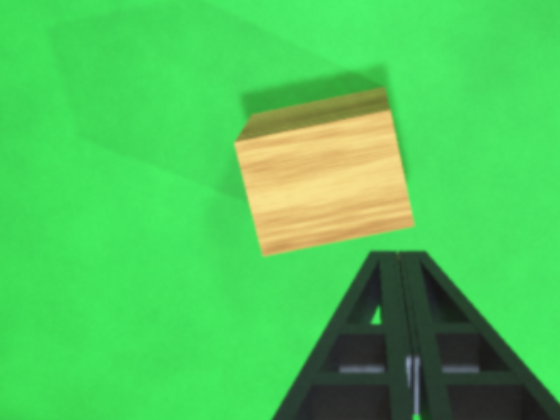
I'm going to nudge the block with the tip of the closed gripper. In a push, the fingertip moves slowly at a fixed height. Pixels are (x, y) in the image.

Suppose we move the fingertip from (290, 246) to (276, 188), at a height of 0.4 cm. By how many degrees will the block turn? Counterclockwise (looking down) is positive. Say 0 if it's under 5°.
-18

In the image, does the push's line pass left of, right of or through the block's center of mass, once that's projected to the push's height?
Left of it

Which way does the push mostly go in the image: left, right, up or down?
up
